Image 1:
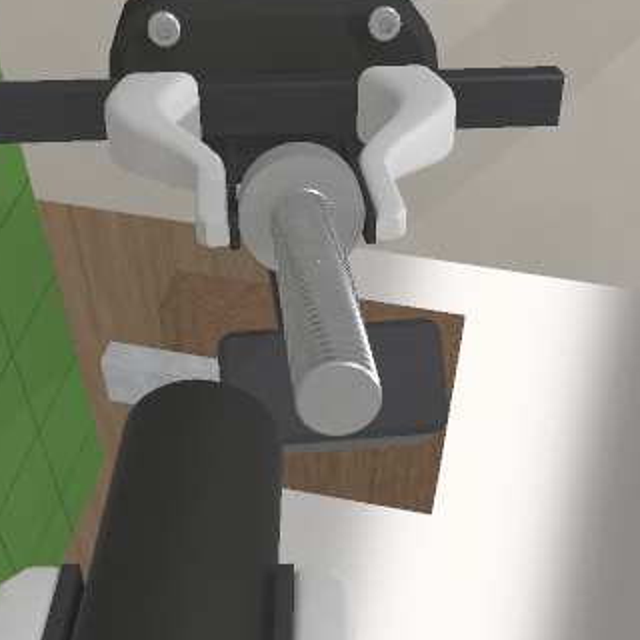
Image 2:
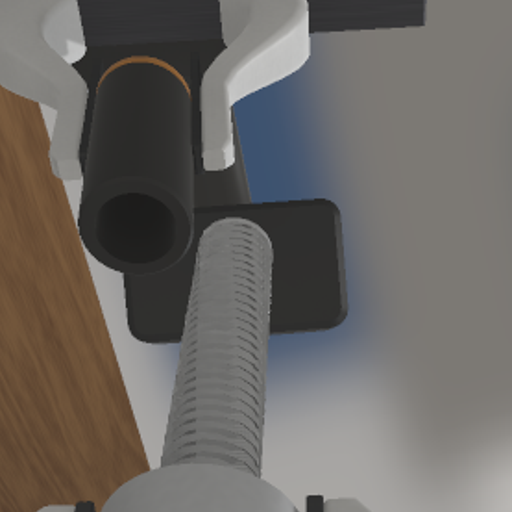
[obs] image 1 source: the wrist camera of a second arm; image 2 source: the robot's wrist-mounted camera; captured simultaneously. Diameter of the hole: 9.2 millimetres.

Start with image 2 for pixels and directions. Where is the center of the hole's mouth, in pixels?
(136, 229)
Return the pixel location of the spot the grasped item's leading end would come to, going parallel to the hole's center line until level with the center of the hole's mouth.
(232, 206)
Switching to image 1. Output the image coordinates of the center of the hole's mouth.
(203, 443)
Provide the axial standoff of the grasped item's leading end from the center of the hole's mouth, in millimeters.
8.7 mm
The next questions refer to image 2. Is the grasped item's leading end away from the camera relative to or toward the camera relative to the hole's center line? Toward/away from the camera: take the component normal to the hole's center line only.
Toward
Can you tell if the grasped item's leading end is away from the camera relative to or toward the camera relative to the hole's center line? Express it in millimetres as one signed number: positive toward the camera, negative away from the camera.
+3.3
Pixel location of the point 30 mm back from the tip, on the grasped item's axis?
(214, 435)
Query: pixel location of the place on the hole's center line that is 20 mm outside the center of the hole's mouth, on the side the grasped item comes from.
(129, 339)
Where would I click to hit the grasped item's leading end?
(235, 249)
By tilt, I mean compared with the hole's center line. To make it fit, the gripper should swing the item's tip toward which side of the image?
Left
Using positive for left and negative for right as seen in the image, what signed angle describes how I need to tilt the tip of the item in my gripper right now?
6°
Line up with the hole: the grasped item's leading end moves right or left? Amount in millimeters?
Left, 10.7 mm
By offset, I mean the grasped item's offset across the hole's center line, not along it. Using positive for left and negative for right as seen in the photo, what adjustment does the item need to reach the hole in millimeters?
+10.7 mm
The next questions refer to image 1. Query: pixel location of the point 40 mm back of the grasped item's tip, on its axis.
(303, 223)
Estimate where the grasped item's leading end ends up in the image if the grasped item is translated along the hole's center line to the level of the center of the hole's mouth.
(340, 463)
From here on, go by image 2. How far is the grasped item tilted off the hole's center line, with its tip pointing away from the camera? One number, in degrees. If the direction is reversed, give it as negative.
+3
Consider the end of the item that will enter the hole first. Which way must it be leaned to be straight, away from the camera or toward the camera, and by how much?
Toward the camera, 3°
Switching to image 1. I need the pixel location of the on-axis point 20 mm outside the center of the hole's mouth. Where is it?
(221, 314)
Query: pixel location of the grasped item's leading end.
(339, 401)
